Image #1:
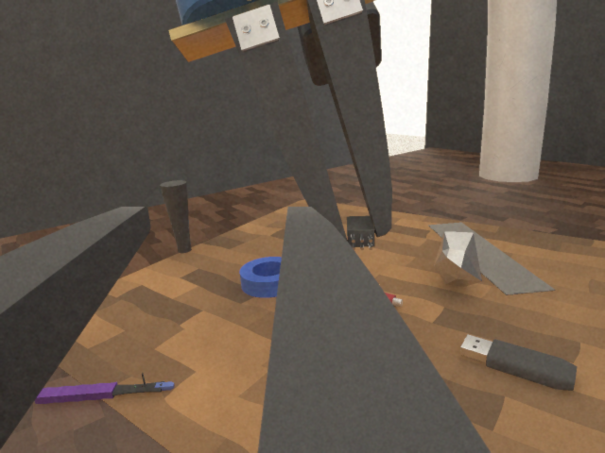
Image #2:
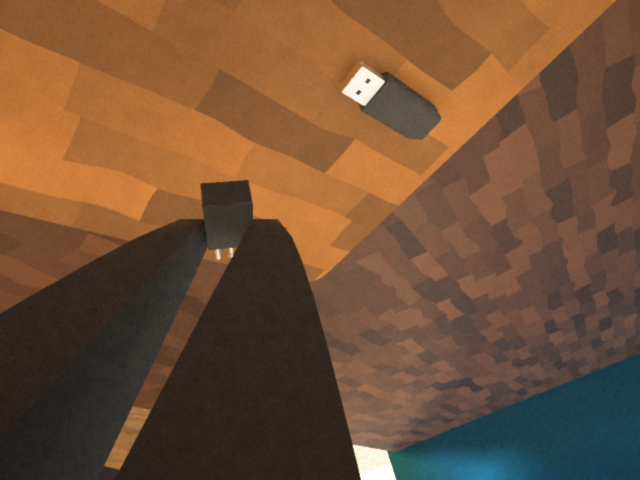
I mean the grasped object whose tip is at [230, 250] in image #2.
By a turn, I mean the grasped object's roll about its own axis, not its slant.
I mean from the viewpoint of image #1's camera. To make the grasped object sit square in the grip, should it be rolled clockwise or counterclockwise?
counterclockwise
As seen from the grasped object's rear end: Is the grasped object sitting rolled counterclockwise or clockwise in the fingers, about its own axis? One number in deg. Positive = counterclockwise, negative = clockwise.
13.1
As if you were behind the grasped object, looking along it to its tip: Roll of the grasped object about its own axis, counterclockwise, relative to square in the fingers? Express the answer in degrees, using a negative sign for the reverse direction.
13.1
